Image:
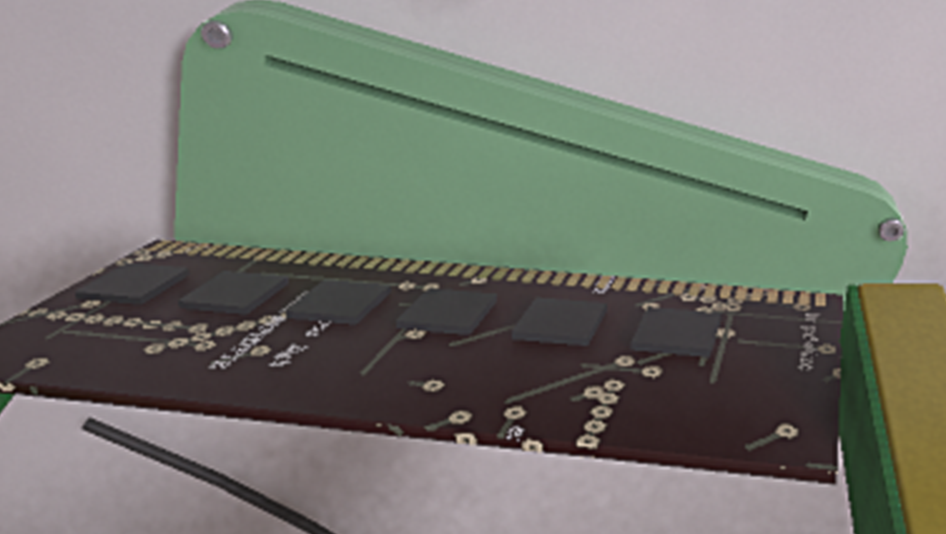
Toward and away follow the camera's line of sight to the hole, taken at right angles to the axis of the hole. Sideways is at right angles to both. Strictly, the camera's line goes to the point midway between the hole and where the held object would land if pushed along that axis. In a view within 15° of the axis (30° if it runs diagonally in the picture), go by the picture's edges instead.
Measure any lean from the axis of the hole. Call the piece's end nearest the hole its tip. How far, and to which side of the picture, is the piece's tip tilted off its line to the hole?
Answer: 12° to the right
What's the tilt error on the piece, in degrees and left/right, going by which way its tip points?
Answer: 12° right
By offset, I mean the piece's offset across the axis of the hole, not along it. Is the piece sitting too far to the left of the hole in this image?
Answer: Yes
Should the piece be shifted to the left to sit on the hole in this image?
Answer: No
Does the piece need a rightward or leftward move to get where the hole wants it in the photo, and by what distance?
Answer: Rightward, 3.3 mm
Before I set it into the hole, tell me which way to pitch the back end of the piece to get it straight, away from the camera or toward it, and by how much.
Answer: Away from the camera by 5°
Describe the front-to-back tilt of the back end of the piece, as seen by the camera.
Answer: Leaning toward the camera
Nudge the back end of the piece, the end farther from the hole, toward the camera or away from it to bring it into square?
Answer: Away from it
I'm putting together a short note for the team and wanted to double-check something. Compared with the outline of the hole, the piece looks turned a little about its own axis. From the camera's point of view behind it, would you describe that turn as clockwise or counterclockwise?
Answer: Counterclockwise
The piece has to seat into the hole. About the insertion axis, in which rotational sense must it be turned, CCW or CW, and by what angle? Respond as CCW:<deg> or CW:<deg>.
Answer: CW:18
